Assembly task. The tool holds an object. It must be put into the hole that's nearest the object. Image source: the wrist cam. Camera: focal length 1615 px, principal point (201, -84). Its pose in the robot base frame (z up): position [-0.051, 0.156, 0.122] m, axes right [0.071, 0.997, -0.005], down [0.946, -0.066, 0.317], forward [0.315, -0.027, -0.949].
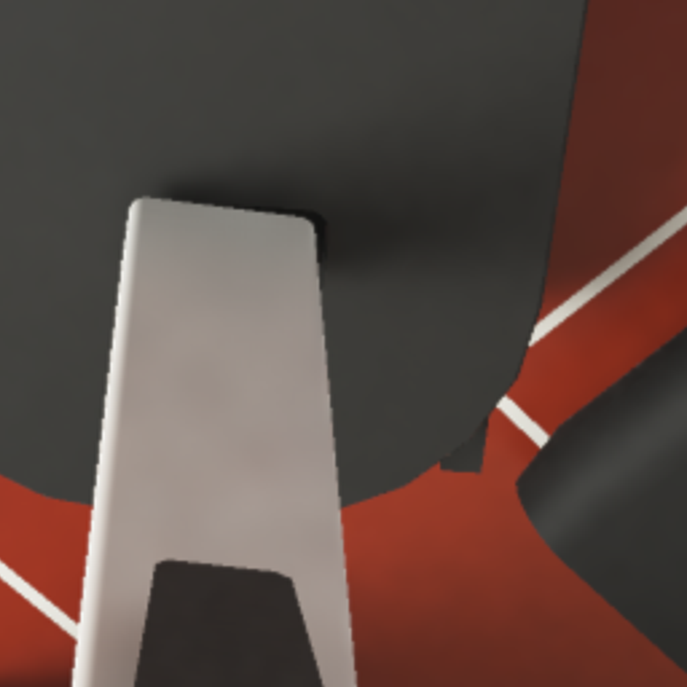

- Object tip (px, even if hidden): (218, 241)
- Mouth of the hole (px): (228, 251)
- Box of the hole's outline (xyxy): [126, 199, 331, 302]
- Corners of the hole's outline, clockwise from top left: (131, 199), (331, 211), (322, 302), (126, 290)
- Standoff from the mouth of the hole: 1.2 mm
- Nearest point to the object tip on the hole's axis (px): (228, 260)
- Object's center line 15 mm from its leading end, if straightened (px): (219, 370)
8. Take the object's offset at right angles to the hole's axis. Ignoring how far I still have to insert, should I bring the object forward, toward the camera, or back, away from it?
I should bring it back.
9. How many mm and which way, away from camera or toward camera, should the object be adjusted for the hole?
1.5 mm away from the camera.
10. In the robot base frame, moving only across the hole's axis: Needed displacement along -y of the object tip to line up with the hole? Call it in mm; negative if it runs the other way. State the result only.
-0.6
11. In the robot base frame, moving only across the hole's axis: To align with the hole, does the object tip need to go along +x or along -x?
+x
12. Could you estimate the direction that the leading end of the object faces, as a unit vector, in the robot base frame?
[-0.02, 0.01, -1.00]
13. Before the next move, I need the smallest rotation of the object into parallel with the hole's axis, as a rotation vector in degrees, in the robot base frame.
[-1, -1, 0]
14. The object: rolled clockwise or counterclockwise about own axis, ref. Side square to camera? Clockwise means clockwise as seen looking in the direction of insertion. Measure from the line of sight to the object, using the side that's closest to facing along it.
Clockwise
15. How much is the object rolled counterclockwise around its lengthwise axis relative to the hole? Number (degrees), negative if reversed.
-4
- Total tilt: 2°
